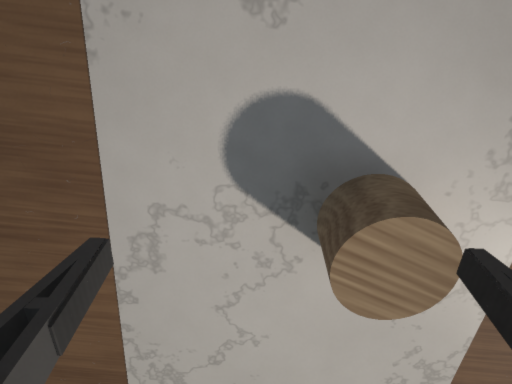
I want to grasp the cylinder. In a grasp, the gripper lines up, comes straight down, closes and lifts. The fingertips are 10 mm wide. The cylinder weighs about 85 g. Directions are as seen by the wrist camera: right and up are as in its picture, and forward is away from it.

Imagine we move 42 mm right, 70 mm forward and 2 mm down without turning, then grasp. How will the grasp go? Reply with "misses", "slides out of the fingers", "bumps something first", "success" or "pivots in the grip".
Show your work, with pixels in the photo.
Open fingertips: (251, 232) and (465, 238)
Their height above the table: 32 mm
Way in: clear.
The fingers overlap it by 14 mm from their tips.
Width at the pads: 59 mm
Once gripped, the pads press on it about 15° from head-on.
Weight: about 85 g
Center of mass: (381, 244), 12 mm horizontally from the middle of where it's gripped
The pads can hold that.
Answer: success

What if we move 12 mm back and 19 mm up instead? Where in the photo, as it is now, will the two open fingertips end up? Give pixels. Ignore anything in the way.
(94, 188) and (484, 199)
